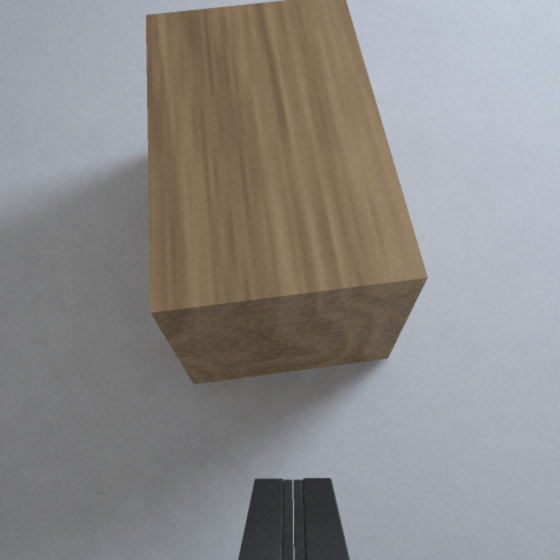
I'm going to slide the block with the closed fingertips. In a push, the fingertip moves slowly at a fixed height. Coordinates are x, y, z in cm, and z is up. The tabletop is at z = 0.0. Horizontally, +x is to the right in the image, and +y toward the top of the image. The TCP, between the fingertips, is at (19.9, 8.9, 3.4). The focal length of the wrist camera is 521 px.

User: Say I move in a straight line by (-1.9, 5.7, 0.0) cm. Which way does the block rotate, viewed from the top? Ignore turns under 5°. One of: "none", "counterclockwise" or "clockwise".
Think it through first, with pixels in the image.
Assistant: The push goes from (293, 516) to (214, 270).
In the image, it goes mostly up.
The center of mass is at (268, 189). Projected to the push's height, it's at (267, 173).
The push's line passes left of the center of mass.
Pushing up, left of the center of mass, turns it clockwise.
Answer: clockwise

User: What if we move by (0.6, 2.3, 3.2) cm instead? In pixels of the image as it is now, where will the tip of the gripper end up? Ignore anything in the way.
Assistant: (325, 354)

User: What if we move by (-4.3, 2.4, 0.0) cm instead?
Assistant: (100, 400)

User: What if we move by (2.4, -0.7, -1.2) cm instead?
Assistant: (402, 553)

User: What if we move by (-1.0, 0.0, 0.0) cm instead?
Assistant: (244, 516)

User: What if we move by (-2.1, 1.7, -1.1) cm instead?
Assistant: (203, 440)

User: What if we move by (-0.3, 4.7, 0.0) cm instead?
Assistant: (278, 304)

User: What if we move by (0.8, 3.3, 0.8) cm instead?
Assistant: (328, 347)
